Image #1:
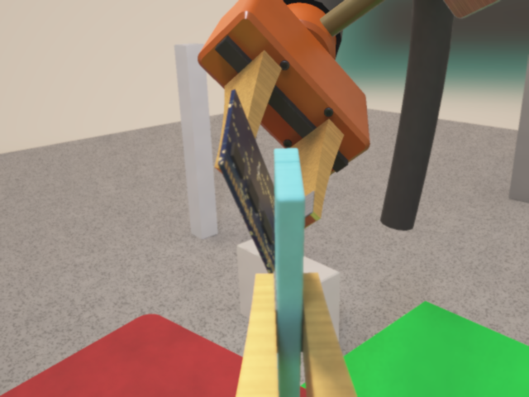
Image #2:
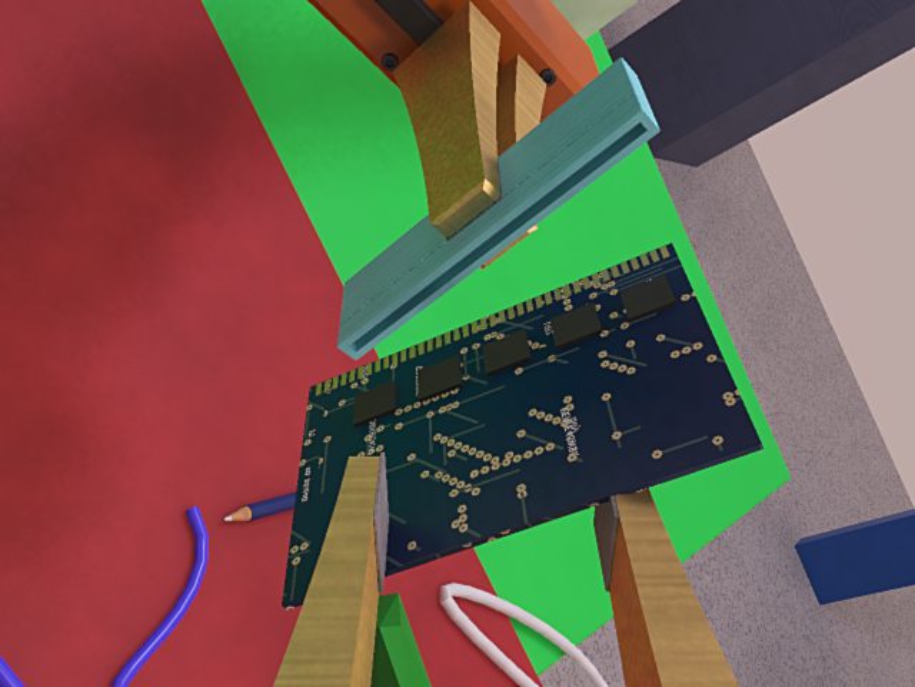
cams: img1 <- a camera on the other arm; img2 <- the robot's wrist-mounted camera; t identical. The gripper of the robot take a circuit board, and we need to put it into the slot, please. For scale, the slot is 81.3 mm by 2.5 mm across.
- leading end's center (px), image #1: (266, 265)
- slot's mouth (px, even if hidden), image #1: (285, 278)
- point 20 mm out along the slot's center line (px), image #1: (283, 237)
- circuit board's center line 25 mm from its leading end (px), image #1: (267, 218)
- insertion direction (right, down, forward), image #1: [0.02, 0.52, -0.85]
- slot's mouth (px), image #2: (484, 248)
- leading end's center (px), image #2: (483, 320)
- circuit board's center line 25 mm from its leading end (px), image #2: (493, 404)
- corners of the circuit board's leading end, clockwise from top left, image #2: (317, 383), (662, 245), (665, 251), (321, 388)
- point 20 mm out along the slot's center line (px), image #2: (489, 309)
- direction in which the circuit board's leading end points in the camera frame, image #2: [-0.06, -0.62, 0.78]
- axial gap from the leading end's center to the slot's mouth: 14 mm
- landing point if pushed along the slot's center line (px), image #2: (480, 279)
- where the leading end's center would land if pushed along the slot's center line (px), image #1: (267, 293)
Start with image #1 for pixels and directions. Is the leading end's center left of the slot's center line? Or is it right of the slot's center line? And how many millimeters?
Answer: left, 6 mm
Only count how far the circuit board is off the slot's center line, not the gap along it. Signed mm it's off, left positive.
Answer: 6 mm
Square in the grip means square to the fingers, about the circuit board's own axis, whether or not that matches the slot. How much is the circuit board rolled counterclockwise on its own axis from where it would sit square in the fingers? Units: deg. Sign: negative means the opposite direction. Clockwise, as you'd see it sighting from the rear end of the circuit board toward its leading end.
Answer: 24.8
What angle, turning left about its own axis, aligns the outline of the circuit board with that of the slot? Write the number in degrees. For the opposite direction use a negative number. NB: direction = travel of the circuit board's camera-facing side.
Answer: -18.0
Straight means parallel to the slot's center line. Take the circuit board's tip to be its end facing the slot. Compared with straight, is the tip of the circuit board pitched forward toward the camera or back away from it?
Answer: The tip is pitched back away from the camera.
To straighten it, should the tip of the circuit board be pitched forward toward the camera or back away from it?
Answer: The tip should be pitched forward toward the camera.
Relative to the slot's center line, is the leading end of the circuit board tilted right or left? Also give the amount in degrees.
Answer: left, 1.5°
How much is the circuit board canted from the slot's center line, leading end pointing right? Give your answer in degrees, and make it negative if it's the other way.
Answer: -1.5
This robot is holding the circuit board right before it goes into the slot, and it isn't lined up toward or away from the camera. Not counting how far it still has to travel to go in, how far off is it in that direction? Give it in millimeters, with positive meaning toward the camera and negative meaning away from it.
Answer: -6 mm
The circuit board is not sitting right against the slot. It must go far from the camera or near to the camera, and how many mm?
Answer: Near to the camera, by 6 mm.
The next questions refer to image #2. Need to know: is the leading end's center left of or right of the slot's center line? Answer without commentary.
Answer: left
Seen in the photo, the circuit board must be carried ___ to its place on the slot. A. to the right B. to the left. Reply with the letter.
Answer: A
